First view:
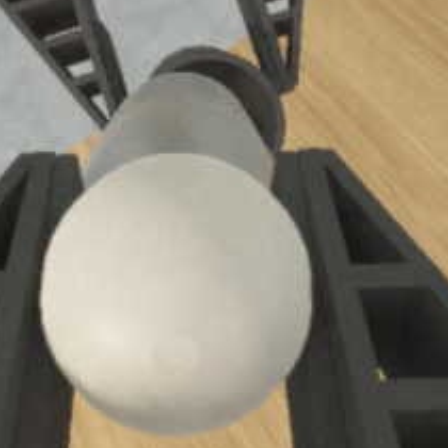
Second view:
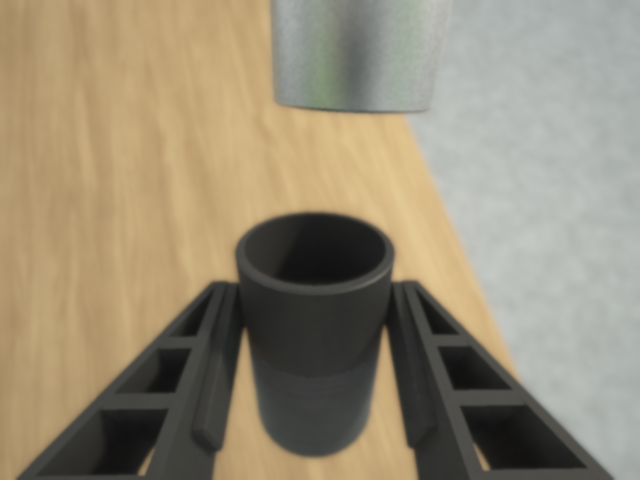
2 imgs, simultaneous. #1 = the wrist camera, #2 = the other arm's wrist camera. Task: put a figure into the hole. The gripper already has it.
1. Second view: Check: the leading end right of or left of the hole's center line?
Right

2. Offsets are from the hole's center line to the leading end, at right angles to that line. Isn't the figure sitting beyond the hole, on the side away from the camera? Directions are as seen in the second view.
No

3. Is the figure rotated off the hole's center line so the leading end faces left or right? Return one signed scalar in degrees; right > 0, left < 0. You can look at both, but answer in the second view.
-1

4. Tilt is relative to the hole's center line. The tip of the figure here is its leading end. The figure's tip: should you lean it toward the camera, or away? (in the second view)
away

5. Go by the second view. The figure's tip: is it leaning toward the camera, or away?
toward
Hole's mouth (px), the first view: [209, 127]
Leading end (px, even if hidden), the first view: [181, 141]
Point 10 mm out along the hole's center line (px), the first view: [211, 134]
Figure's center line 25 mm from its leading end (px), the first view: [180, 178]
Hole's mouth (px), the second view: [315, 242]
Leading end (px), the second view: [351, 106]
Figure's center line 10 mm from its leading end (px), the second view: [356, 29]
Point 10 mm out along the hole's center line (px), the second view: [315, 197]
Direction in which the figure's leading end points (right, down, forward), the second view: [-0.03, 0.88, 0.47]
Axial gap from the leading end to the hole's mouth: 26.5 mm
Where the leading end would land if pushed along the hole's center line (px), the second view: [342, 250]
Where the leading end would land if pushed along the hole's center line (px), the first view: [180, 120]

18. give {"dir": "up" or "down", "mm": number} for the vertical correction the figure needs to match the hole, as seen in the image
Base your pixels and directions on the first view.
{"dir": "down", "mm": 1.4}

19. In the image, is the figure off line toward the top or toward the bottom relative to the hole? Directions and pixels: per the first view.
Toward the top
